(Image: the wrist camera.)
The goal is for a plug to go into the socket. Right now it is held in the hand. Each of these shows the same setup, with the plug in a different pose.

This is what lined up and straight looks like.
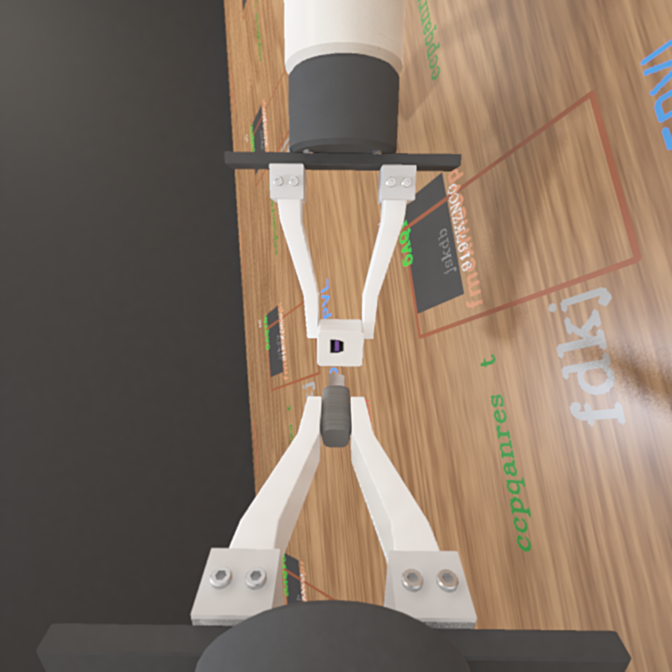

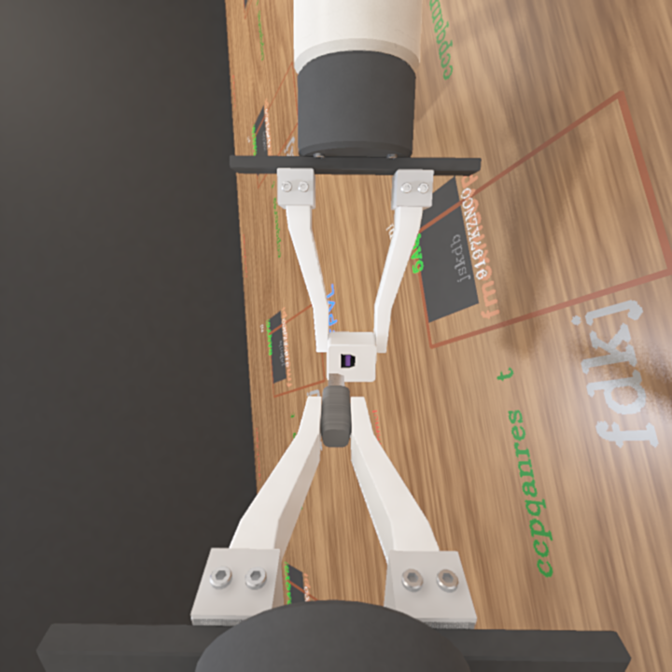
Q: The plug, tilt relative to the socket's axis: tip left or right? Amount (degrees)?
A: 0°

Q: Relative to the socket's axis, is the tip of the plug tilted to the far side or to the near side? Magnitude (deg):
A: 0°

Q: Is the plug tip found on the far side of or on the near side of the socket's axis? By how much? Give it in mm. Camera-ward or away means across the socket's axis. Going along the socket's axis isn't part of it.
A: near side, 1.5 mm
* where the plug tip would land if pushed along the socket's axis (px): (336, 358)

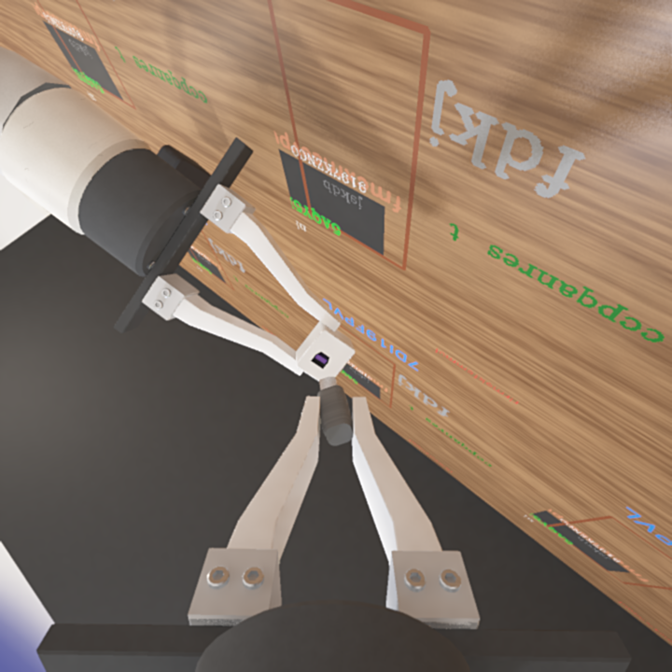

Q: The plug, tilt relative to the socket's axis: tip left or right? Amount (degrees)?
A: 0°

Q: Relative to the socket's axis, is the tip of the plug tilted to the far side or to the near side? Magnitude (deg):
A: 0°

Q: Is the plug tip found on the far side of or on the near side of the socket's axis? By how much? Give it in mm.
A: far side, 1.9 mm
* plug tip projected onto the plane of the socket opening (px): (324, 362)

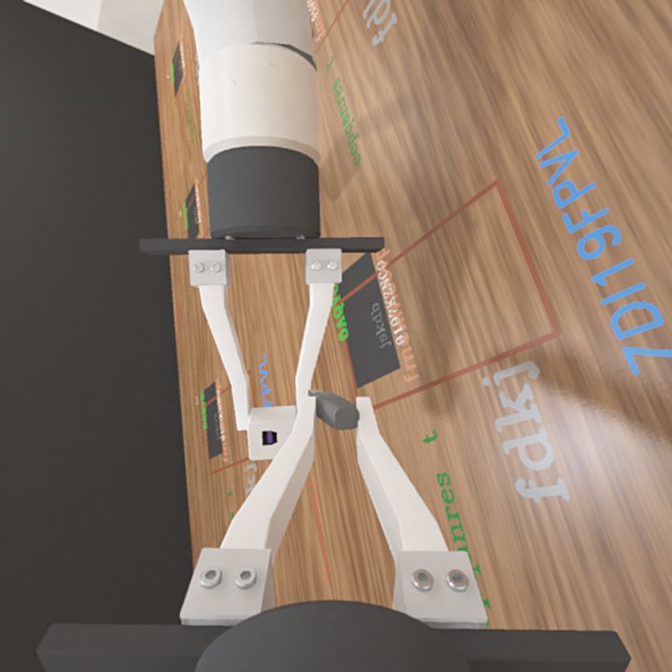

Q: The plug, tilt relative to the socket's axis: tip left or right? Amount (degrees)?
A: left, 12°

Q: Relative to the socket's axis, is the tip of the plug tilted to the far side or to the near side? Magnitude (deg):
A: far side, 13°

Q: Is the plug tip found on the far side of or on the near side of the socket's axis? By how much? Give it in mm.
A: near side, 24.3 mm
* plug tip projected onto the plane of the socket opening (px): (313, 389)

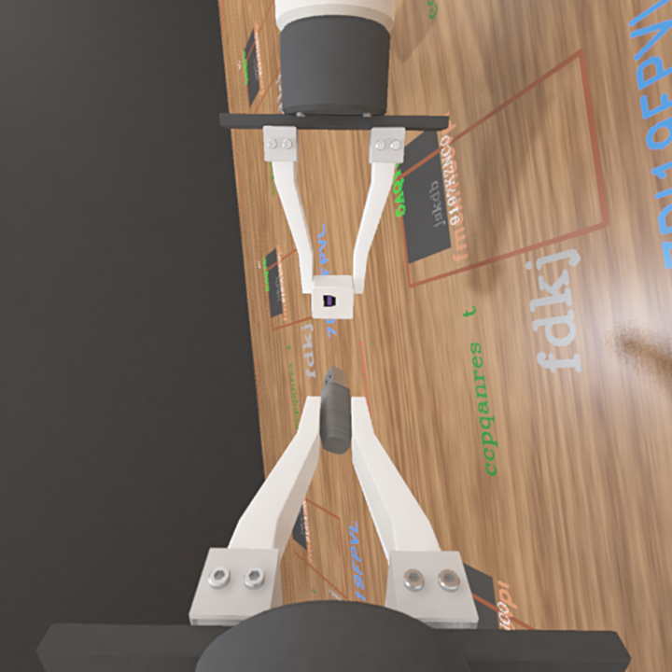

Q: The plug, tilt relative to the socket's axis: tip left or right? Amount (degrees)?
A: left, 1°

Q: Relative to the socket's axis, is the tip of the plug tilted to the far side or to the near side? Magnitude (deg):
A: near side, 1°

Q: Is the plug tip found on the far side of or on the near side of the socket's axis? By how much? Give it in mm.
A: near side, 0.2 mm
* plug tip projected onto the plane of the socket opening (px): (336, 301)
